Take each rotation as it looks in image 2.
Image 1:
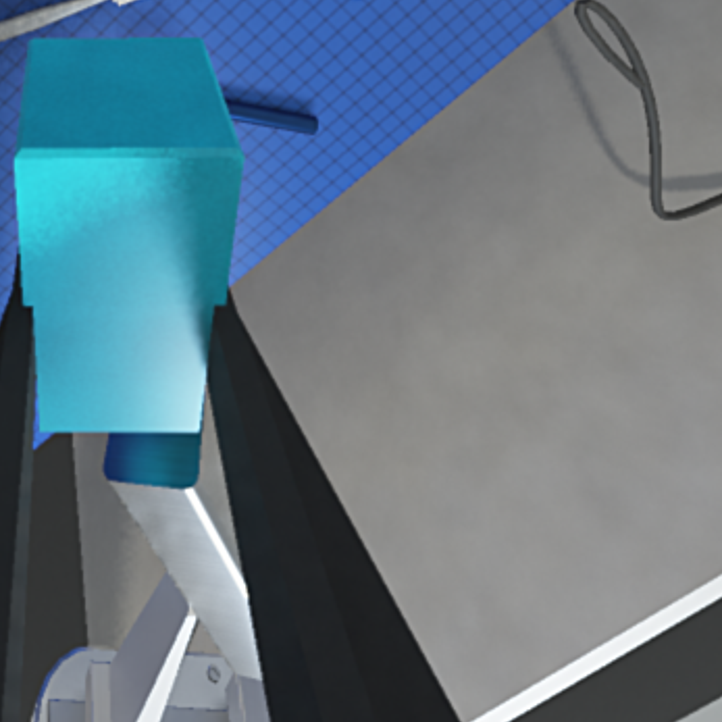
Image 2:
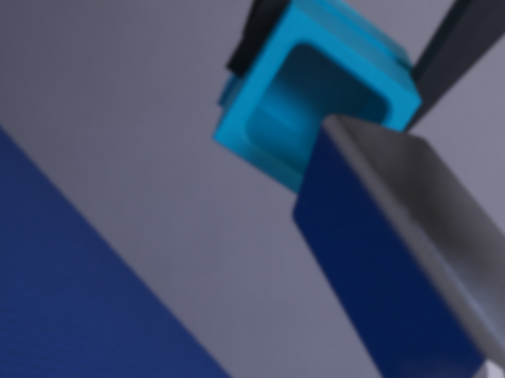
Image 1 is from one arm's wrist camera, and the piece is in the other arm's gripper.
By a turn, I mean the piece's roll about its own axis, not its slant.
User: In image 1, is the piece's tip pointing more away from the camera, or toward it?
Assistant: Toward

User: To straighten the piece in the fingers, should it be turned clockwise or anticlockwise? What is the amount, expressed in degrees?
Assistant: Clockwise, 15°
